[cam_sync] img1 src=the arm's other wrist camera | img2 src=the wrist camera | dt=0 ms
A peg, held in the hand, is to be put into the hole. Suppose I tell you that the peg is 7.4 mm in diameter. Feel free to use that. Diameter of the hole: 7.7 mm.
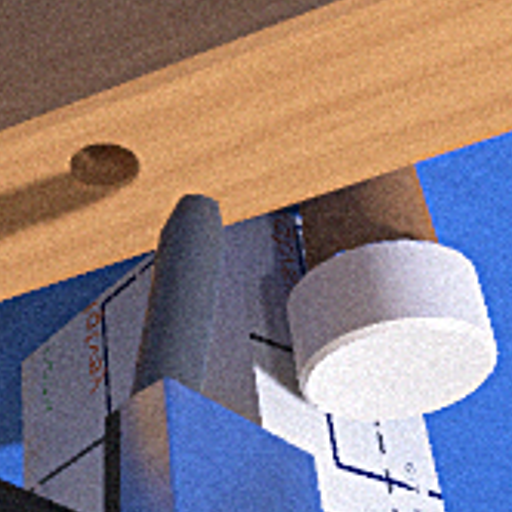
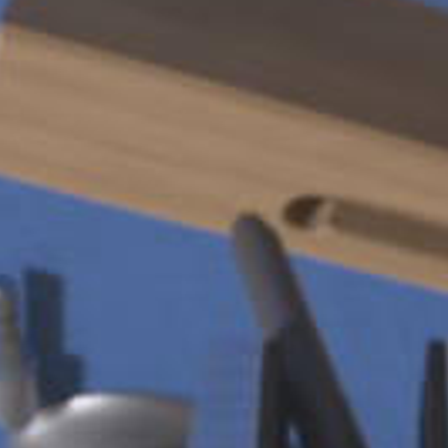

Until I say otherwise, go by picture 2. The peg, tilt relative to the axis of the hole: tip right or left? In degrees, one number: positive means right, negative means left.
-20
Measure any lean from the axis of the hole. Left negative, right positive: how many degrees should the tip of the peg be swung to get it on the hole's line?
20°
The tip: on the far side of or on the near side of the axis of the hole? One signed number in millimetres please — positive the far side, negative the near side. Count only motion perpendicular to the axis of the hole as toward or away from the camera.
-5.2
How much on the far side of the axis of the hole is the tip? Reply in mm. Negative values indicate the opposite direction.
-5.2
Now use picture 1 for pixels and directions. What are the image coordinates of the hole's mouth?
(102, 168)
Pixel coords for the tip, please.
(199, 202)
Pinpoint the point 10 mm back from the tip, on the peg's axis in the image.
(184, 286)
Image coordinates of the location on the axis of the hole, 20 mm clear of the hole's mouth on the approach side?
(112, 314)
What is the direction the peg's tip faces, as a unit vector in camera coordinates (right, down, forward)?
[0.18, -0.92, 0.34]
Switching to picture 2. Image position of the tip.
(246, 223)
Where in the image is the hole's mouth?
(310, 215)
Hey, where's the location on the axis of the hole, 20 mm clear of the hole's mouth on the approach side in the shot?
(305, 321)
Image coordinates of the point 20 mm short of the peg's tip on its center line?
(288, 331)
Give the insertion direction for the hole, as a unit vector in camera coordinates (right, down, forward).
[0.01, -0.73, 0.68]
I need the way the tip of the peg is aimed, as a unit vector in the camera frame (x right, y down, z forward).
[-0.33, -0.69, 0.64]
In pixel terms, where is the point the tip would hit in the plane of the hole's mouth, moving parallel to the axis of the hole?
(250, 186)
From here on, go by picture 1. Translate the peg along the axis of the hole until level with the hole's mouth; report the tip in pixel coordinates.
(193, 151)
